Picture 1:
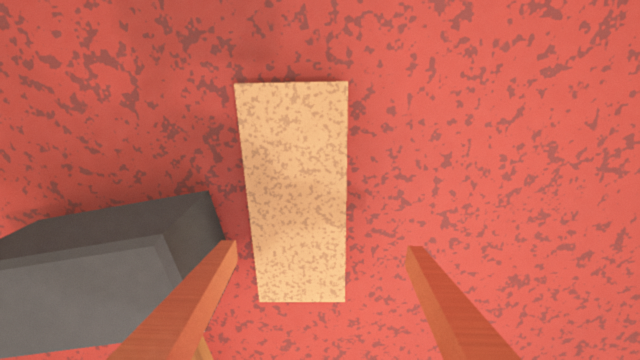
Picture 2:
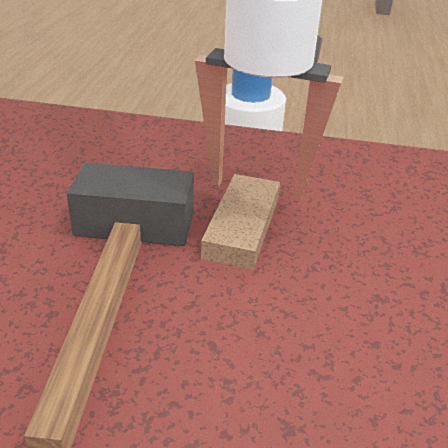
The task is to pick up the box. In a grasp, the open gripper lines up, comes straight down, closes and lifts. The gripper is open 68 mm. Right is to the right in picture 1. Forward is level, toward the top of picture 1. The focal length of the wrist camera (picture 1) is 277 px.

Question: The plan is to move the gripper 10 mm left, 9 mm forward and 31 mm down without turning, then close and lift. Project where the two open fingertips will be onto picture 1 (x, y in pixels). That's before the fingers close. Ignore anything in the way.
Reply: [233, 198] and [369, 201]

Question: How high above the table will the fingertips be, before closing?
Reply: 16 mm

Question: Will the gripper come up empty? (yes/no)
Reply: no

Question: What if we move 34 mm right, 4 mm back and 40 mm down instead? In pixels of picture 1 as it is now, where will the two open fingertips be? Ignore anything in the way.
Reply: [321, 214] and [447, 217]

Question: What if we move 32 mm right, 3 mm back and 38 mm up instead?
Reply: [312, 337] and [560, 345]
